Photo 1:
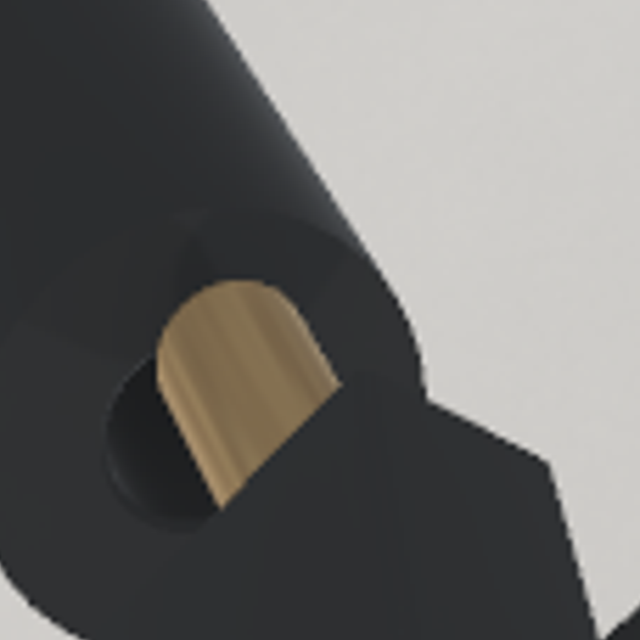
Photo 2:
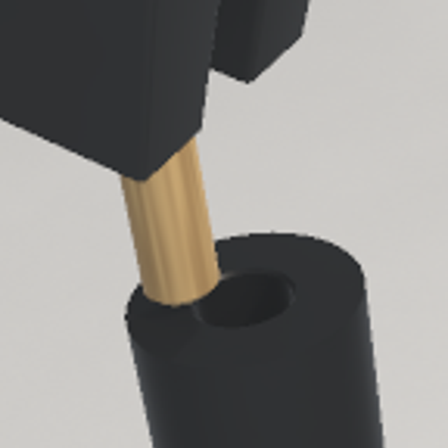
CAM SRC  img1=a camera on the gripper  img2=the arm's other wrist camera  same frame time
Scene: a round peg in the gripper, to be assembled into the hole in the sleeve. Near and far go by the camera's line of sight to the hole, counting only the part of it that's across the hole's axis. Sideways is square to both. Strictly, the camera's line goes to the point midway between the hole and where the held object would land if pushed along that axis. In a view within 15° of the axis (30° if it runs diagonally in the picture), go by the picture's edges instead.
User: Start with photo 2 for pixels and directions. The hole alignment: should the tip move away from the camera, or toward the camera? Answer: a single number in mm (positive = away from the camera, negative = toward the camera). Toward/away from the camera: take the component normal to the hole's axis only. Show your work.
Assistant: Photo 2: tip at [182, 289], hole at [242, 297]
Photo 1: tip at [225, 343], hole at [201, 434]
Let g be the gap along the axis, d the offset away from photo 2's camera, and s the offset to the right in photo 2
s ≈ -3.9 mm
In photo 2 it looks 1.3 mm out along the axis: 0.84 g + 0.54 d + 0.01 s = 1.3
In photo 1 it looks 2.1 mm across the axis (right is positive): 0.93 d - 0.36 s = 2.1
Solving: g = 1.1 mm, d = 0.7 mm
Final answer: -0.7

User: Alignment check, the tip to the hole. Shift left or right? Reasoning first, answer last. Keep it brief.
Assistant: Tip at [182, 289], hole at [242, 297]
Gap along the axis ≈ 1.1 mm
Pushed straight in, it lands at [184, 302]
Its miss has a component of 58.0 px left
Scale that way ≈ 14.99 px/mm
Offset = 58.0 / 14.99 = 3.9 mm
Final answer: Right

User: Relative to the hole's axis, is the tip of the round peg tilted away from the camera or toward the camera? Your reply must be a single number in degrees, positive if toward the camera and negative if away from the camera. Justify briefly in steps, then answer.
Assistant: If it were straight, the round peg would be seen about 58° from end-on
It's seen about 58° from end-on
Its rear end leans 58 - 58 = 0°
Final answer: 0
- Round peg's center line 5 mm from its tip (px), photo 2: [170, 226]
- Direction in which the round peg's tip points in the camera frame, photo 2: [0.26, 0.76, 0.59]
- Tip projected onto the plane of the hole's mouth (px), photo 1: [214, 323]
